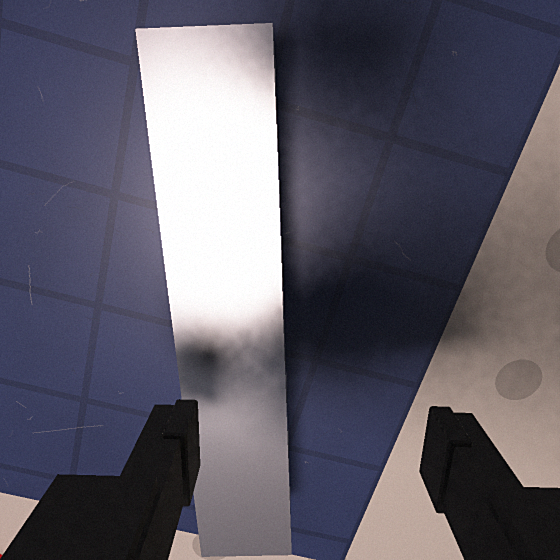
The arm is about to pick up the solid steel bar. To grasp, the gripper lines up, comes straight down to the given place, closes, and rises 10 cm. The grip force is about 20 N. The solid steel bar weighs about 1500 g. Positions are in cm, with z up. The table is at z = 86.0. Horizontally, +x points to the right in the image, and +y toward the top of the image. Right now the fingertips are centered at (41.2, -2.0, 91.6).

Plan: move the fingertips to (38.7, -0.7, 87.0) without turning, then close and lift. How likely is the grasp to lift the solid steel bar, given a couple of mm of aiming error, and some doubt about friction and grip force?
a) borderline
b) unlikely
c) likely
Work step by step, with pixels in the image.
Open fingertips: (153, 322) and (320, 326)
Their height above the table: 1.0 cm
Way in: clear.
The fingers overlap it by 2.1 cm from their tips.
Width at the pads: 3.6 cm
Once gripped, the pads press on it head-on.
Weight: about 1500 g
Center of mass: (234, 326), 0.2 cm horizontally from the middle of where it's gripped
The pads can hold that.
Answer: c

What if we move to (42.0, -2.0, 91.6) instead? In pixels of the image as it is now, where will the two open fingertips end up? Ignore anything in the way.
(225, 433) and (449, 439)
